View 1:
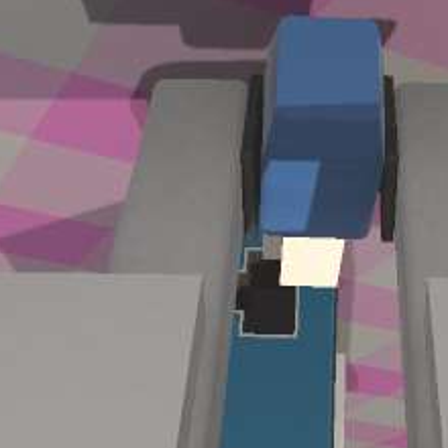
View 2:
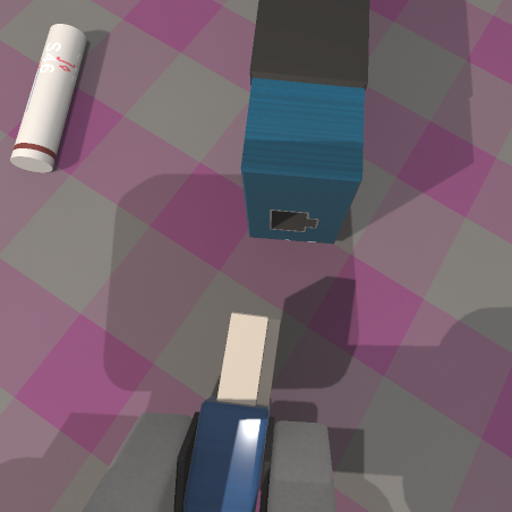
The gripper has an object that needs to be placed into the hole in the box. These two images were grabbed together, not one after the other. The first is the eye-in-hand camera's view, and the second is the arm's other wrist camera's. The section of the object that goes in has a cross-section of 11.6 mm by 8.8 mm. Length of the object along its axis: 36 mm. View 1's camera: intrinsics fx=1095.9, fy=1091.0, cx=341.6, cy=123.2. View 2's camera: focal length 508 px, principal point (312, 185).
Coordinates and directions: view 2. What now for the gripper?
Tilt the object's tail end 3.2° right and 3.8° toward the camera, pivoting on its tip. Move the object 5.5 mm right and 0.7 mm away from the camera. Then push it straight in.
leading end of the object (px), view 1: (309, 242)
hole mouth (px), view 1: (270, 291)
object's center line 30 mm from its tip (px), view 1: (324, 105)
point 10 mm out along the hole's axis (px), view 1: (267, 264)
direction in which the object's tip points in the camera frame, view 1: [-0.07, 0.54, 0.84]
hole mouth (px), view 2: (288, 221)
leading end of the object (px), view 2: (251, 316)
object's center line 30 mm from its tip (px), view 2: (223, 496)
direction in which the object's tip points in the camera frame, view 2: [0.12, -0.94, 0.33]
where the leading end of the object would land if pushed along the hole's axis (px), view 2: (261, 217)
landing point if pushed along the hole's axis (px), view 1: (310, 298)
